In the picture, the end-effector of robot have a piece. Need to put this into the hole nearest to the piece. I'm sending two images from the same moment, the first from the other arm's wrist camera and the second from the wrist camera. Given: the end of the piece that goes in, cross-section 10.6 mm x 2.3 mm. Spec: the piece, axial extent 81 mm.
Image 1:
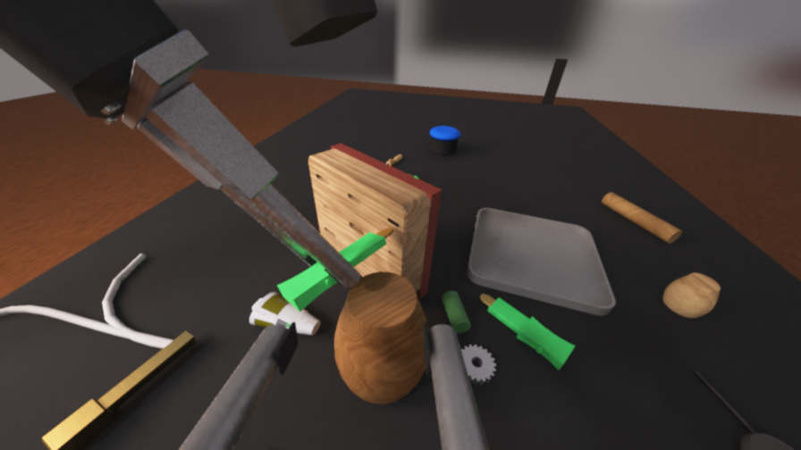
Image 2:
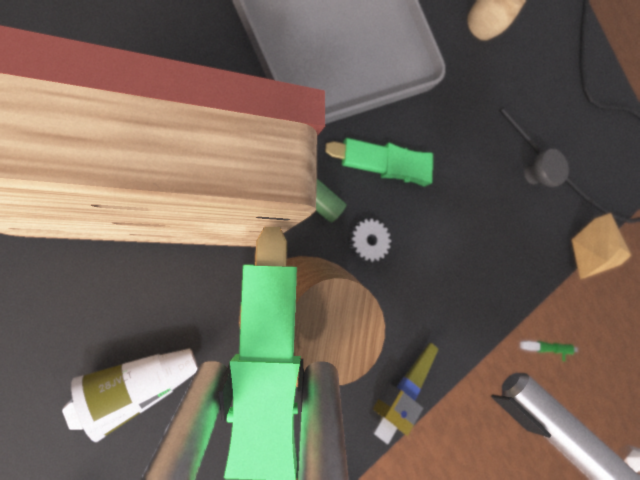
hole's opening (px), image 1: x=393, y=222
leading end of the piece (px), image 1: x=391, y=228
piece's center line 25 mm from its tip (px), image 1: x=364, y=246
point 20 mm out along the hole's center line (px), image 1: x=372, y=234
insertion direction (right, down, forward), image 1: [0.69, -0.41, 0.59]
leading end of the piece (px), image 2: x=272, y=226
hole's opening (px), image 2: x=273, y=218
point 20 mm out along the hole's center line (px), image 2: x=271, y=279
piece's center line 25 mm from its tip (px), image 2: x=269, y=300
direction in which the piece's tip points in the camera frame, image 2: [0.03, -1.00, 0.05]
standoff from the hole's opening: 2.1 mm
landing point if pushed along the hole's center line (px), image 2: x=272, y=220
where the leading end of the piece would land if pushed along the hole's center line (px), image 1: x=393, y=227
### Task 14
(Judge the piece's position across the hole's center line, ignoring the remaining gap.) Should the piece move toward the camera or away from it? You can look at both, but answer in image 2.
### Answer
toward
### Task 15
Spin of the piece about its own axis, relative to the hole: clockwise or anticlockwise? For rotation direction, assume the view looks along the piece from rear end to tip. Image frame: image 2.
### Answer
anticlockwise
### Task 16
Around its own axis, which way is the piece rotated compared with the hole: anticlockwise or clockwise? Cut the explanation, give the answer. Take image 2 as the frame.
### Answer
anticlockwise
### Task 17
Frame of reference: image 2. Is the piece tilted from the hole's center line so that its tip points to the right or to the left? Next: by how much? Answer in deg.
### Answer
right, 1 degree
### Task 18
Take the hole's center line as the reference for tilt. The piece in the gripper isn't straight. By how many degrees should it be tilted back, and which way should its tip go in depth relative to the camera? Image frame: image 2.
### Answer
4°, tip away from the camera
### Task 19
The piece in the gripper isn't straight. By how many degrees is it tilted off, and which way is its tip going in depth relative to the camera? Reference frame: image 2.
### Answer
4°, tip toward the camera
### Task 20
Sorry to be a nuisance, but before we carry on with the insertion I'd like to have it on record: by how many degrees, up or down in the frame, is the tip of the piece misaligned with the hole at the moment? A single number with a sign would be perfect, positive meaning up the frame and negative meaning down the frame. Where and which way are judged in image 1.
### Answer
+3°
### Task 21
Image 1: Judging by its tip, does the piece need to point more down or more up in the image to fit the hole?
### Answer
down
